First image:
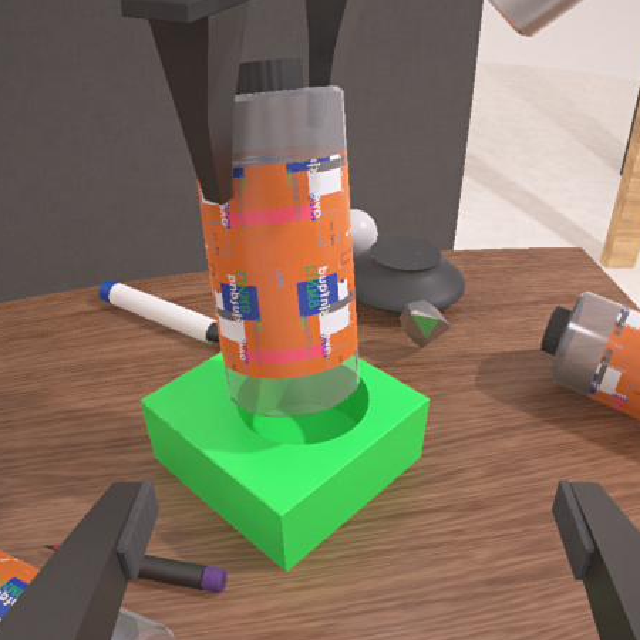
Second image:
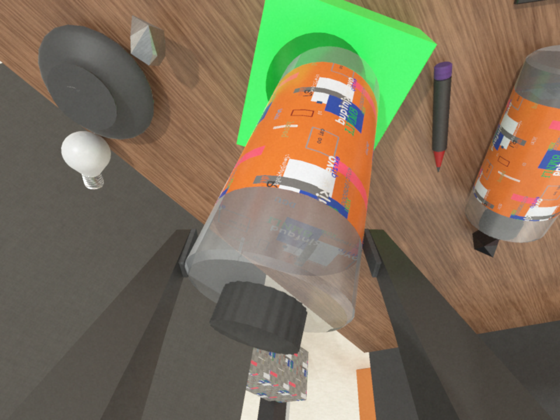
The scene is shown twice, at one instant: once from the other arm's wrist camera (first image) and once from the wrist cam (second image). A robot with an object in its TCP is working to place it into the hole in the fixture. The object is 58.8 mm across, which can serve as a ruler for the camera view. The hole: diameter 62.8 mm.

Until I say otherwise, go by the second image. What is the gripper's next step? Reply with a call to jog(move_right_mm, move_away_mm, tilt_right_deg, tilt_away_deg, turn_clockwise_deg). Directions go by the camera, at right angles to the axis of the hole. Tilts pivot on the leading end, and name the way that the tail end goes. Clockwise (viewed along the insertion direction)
jog(-8.2, -0.1, 10, -9, 0)
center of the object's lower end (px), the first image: (293, 386)
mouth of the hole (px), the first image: (302, 397)
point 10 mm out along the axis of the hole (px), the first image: (302, 380)
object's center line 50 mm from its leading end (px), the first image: (282, 280)
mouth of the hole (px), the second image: (314, 89)
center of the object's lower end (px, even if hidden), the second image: (327, 97)
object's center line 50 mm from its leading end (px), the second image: (311, 151)
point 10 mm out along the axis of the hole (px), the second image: (314, 95)
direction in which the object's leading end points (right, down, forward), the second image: [0.26, -0.77, 0.58]
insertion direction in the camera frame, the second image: [0.11, -0.67, 0.73]
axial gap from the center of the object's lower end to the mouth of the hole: 13.1 mm
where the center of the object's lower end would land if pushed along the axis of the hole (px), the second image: (327, 89)
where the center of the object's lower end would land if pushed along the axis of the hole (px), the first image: (294, 407)

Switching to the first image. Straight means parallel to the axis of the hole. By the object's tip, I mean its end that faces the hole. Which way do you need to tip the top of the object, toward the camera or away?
toward

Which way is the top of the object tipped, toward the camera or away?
away
